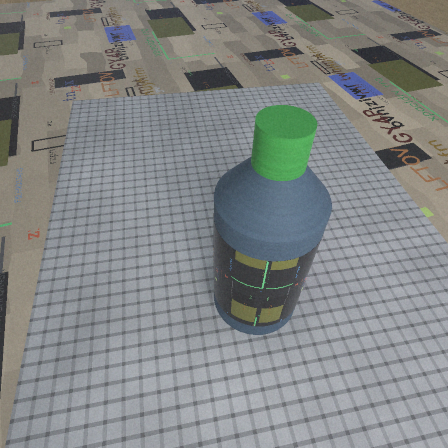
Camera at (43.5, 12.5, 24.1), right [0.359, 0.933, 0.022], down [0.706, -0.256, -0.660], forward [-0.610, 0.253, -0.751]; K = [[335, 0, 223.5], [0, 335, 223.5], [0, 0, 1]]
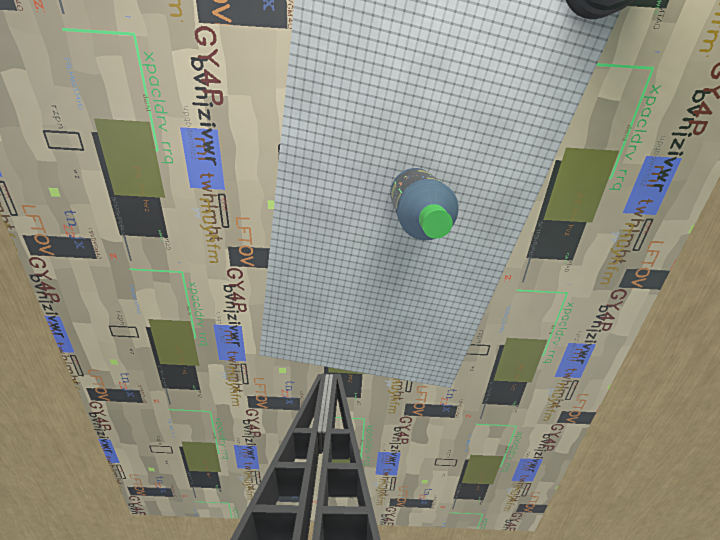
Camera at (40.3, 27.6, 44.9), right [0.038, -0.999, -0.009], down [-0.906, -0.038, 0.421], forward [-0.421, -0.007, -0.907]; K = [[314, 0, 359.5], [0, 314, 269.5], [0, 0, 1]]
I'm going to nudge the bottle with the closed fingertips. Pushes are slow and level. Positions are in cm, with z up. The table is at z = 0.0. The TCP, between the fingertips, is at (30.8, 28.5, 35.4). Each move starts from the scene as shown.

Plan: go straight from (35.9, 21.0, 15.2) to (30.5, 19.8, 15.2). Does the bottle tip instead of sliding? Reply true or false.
true

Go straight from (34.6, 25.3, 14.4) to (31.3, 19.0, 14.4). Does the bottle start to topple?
Yes
